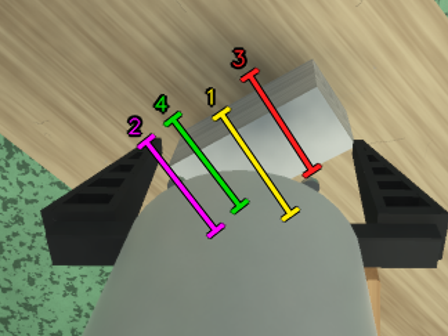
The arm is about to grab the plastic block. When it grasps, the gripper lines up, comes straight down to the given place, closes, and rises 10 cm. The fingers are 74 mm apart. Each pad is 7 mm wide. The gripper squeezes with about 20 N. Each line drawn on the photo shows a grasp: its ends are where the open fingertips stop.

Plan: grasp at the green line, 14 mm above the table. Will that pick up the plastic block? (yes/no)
yes
